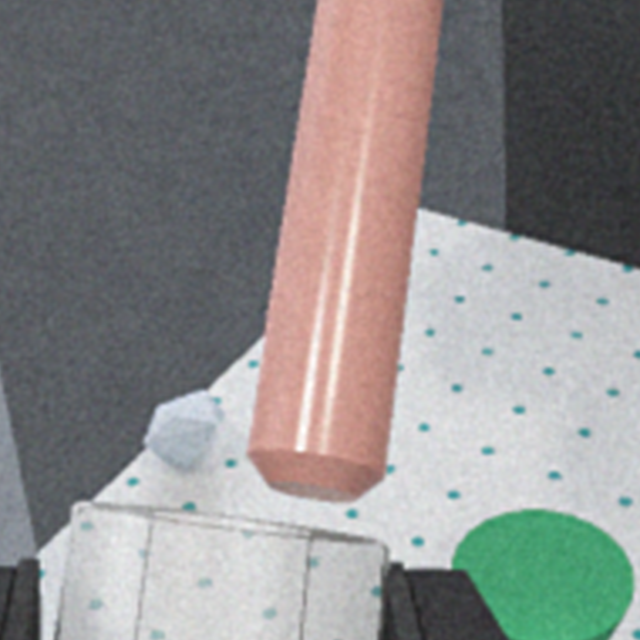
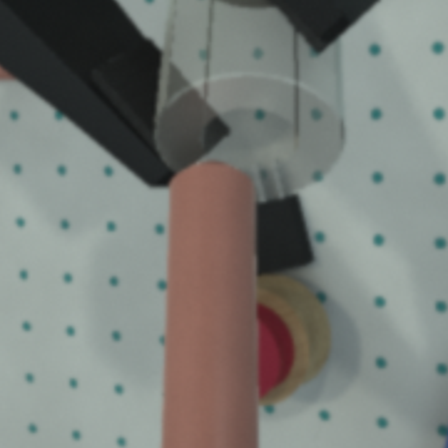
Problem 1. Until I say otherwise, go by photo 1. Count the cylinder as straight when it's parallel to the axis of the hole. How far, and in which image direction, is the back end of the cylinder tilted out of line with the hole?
3° to the right

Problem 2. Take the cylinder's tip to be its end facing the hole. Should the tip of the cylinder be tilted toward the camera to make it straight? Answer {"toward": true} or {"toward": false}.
{"toward": false}

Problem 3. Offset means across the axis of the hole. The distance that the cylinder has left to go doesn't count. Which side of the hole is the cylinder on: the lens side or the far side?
the lens side

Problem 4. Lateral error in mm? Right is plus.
6.1 mm
